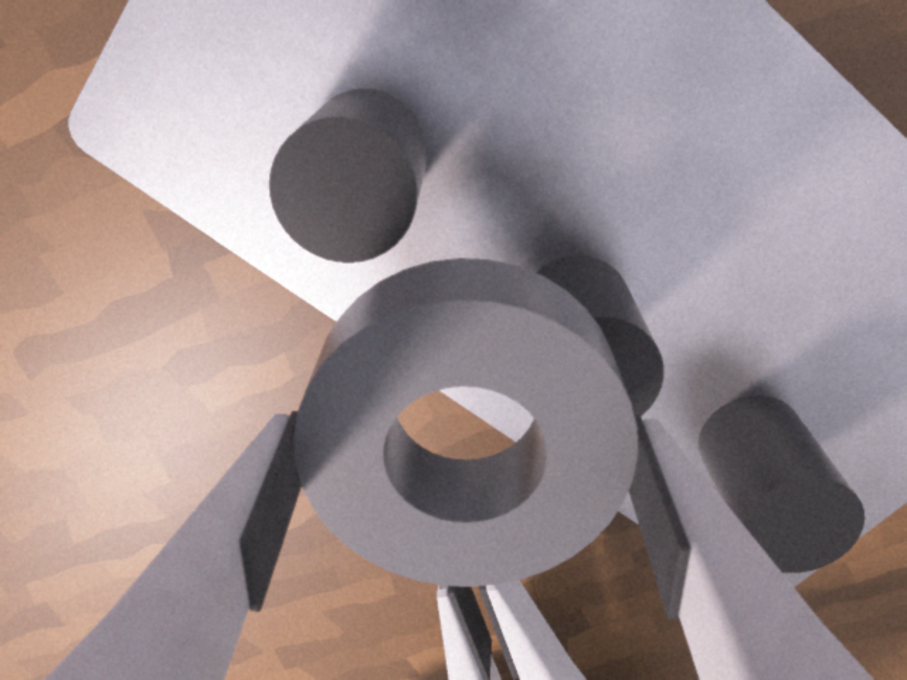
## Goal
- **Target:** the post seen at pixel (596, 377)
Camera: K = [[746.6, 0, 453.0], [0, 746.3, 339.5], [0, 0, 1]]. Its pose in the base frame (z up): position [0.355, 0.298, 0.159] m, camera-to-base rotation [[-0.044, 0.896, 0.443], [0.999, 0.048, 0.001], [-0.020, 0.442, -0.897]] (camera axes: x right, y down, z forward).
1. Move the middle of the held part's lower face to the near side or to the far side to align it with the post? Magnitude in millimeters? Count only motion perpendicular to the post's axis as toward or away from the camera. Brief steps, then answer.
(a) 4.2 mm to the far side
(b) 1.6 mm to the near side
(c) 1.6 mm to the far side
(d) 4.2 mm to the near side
Leading end at (465, 399), post at (596, 377)
Gap along the axis ≈ 8.4 mm
Pushed straight on, it lands at (465, 375)
Its miss has a component of 20.8 px to the near side
Scale that way ≈ 4.9 px/mm
Offset = 20.8 / 4.9 = 4.2 mm
=> a
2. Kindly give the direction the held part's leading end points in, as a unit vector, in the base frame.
[0.00, 0.00, -1.00]
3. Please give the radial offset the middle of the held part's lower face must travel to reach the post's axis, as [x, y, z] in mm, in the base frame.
[-0.8, 23.2, 0.0]
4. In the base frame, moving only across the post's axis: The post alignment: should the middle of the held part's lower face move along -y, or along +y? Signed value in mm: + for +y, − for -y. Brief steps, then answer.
Move right ≈ 22.9 mm, along [-0.22, 0.98, 0.00]
Move to the far side ≈ 4.2 mm, along [0.98, 0.22, 0.00]
y: 22.9 × 0.98 + 4.2 × 0.22 = 23.4 mm
=> 23.4
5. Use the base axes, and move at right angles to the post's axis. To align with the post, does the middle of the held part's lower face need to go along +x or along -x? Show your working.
Move right ≈ 22.9 mm, along [-0.22, 0.98, 0.00]
Move to the far side ≈ 4.2 mm, along [0.98, 0.22, 0.00]
x: 22.9 × -0.22 + 4.2 × 0.98 = -0.9 mm
=> -x
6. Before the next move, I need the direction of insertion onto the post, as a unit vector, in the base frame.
[0.00, 0.00, -1.00]
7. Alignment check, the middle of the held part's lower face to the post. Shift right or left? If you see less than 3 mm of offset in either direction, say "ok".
right
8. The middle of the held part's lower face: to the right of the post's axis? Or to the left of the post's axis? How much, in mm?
22.9 mm left
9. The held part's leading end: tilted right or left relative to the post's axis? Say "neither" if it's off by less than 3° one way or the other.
neither
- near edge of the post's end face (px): (590, 318)
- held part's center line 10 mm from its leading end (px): (465, 432)
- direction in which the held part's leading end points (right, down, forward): [0.02, -0.44, 0.90]
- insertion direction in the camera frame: [0.02, -0.44, 0.90]
